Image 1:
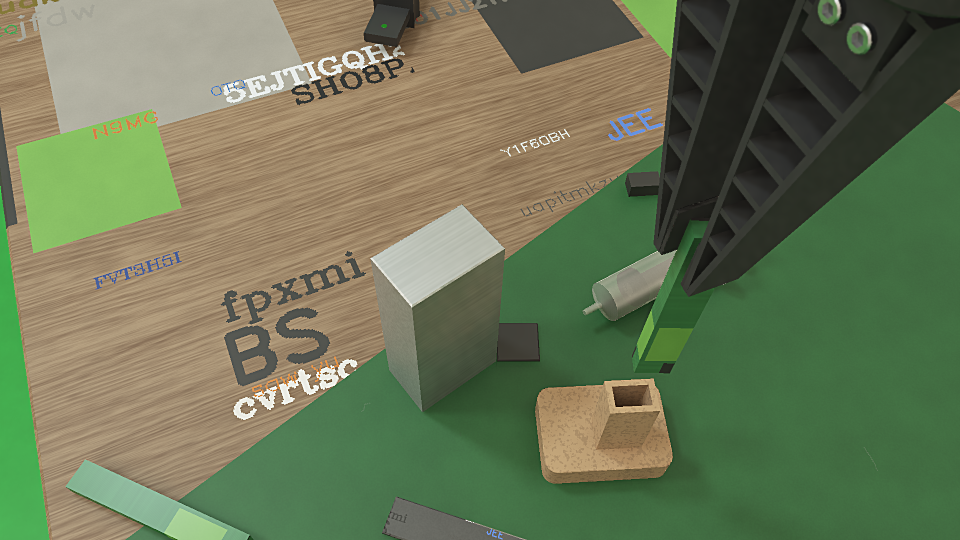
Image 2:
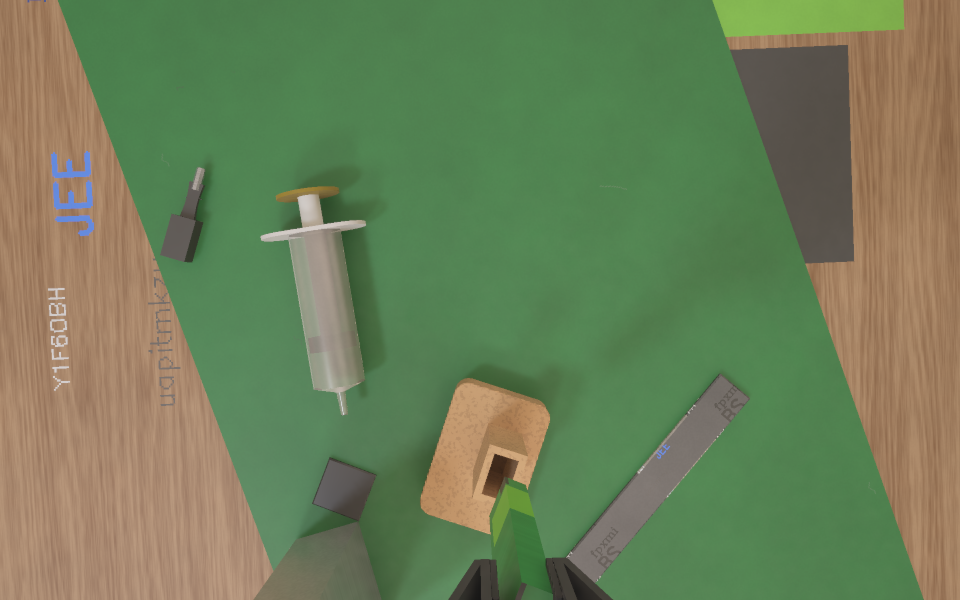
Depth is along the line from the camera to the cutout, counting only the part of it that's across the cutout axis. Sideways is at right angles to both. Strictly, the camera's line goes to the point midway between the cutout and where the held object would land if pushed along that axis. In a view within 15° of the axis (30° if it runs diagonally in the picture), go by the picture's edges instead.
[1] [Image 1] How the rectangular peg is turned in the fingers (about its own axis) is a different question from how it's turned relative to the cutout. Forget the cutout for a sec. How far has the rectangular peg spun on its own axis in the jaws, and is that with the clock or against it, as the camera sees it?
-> 22 degrees with the clock
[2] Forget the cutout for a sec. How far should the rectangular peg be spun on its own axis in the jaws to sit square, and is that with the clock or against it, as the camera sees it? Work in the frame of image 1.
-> 22 degrees against the clock
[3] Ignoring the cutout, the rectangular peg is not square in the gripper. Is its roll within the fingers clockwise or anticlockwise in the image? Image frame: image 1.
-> Clockwise
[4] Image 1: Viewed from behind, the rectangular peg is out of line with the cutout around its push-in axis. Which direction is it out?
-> Clockwise
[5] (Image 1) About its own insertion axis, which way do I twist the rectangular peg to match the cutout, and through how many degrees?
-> Counterclockwise, through 3 degrees.
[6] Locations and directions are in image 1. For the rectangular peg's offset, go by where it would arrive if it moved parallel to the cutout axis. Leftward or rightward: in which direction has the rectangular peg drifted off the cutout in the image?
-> Rightward
